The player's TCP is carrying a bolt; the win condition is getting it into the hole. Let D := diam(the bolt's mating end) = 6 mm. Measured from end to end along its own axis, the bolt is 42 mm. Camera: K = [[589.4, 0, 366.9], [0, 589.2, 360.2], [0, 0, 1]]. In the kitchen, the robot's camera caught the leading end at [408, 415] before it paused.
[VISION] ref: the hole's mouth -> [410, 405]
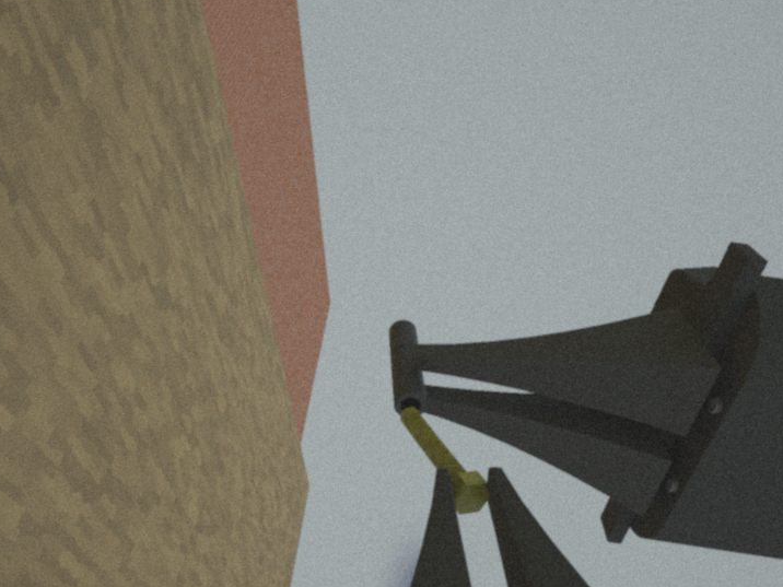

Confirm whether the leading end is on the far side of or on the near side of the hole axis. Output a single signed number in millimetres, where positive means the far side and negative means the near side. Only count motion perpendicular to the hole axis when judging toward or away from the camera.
-6
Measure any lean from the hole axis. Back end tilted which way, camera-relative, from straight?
Toward the camera.
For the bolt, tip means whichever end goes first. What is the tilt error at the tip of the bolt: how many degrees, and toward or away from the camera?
7° away from the camera
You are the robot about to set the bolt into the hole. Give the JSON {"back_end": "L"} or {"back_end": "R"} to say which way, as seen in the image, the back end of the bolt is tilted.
{"back_end": "R"}
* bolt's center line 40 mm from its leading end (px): [468, 493]
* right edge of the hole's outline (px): [421, 404]
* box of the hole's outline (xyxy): [400, 397, 421, 413]
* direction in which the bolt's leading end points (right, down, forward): [-0.30, -0.39, 0.87]
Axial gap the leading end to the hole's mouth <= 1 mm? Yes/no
no
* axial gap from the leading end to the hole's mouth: 12 mm
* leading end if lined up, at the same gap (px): [413, 430]
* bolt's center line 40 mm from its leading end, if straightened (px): [419, 518]
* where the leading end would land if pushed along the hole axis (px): [406, 390]
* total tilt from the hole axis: 20°
